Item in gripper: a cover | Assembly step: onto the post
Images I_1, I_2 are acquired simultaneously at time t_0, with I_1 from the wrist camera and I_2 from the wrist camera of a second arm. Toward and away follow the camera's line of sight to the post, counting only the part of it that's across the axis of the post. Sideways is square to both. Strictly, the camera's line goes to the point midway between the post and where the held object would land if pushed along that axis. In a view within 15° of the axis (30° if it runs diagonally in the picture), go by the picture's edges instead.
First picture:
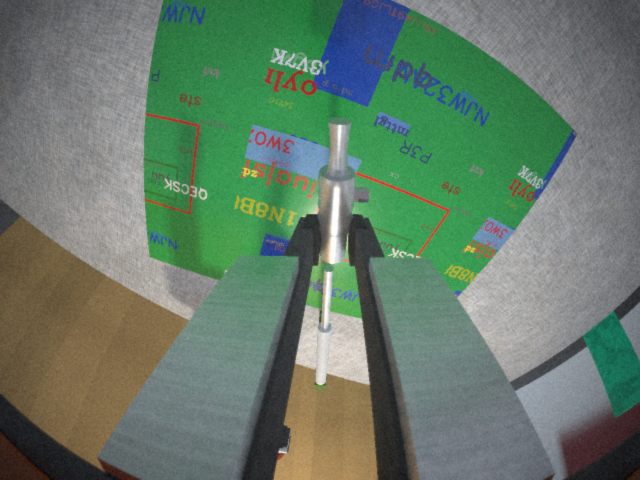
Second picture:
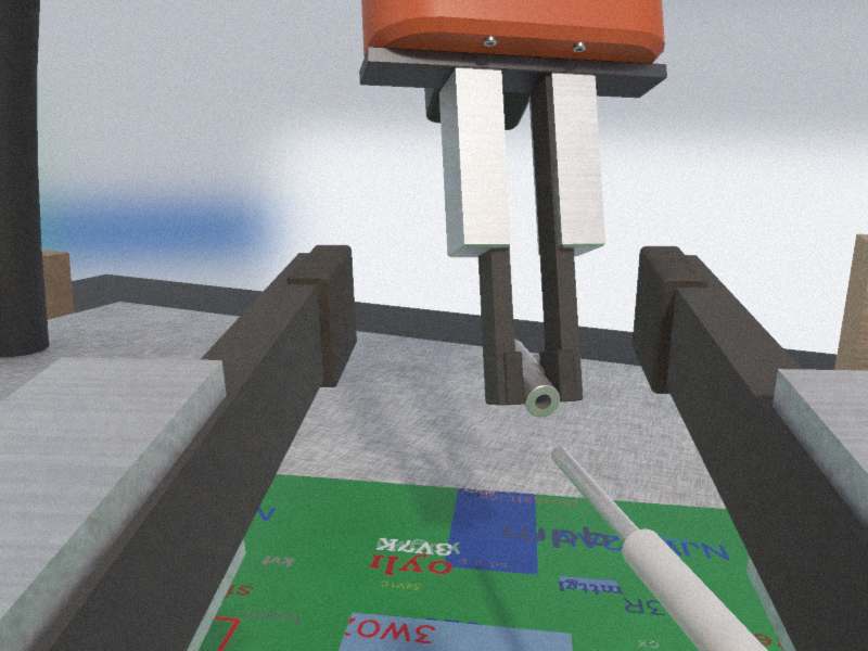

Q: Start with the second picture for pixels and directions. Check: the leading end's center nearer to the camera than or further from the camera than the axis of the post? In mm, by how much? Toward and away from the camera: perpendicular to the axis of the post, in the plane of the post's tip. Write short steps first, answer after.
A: The second picture: leading end at [543, 401], post at [558, 454]
The first picture: leading end at [332, 254], post at [328, 268]
Let g be the gap along the axis, d the offset away from the second picture's camera, and s the offset to the right in the second picture
s ≈ 8.6 mm
In the second picture it looks 17.3 mm out along the axis: 0.52 g - 0.85 d + 0.03 s = 17.3
In the first picture it looks 7.3 mm out along the axis: 0.72 g + 0.51 d - 0.47 s = 7.3
Solving: g = 20.9 mm, d = -7.3 mm
Answer: nearer, 7.3 mm
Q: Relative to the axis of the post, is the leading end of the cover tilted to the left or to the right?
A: left
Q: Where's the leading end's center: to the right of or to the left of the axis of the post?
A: right
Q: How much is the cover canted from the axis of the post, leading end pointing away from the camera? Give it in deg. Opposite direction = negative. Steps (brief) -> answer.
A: Leading end at [543, 401]
20 mm back along its center line: [526, 379]
If it were straight, that would be at [525, 384]
The difference has a component of 3.8 px nearer to the camera
At about 2.37 px/mm, that's 3.8 / 2.37 = 1.6 mm
Its back end leans asin(1.6 / 20) = 5° that way, so its leading end points further from the camera
Answer: +5
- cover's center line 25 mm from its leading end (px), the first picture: [335, 215]
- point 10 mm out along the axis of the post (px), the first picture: [329, 255]
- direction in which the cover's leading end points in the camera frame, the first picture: [0.01, 0.71, 0.70]
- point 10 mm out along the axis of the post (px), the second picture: [548, 442]
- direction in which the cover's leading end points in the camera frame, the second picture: [0.20, 0.34, -0.92]
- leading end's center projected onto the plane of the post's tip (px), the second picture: [564, 422]
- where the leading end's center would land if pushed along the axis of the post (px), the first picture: [330, 282]
